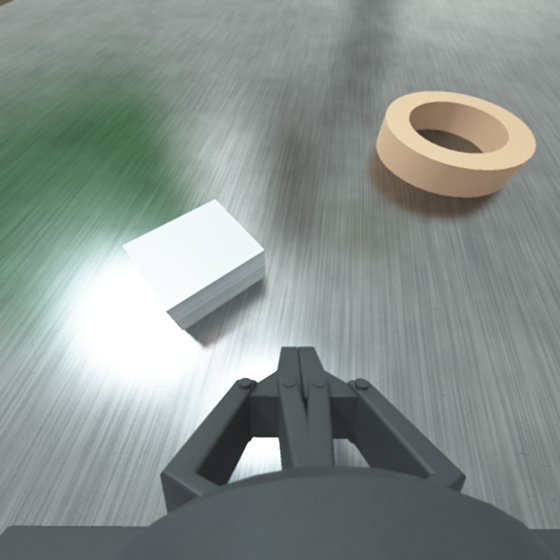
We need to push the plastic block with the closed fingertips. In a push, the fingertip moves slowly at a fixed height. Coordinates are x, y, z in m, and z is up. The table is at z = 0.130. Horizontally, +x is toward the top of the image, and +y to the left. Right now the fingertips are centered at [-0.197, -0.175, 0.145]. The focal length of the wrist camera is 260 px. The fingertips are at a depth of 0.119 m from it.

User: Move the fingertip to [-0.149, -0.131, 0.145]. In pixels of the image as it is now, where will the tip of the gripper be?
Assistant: [213, 274]

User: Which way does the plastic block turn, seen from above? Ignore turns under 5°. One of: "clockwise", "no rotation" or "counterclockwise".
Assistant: no rotation
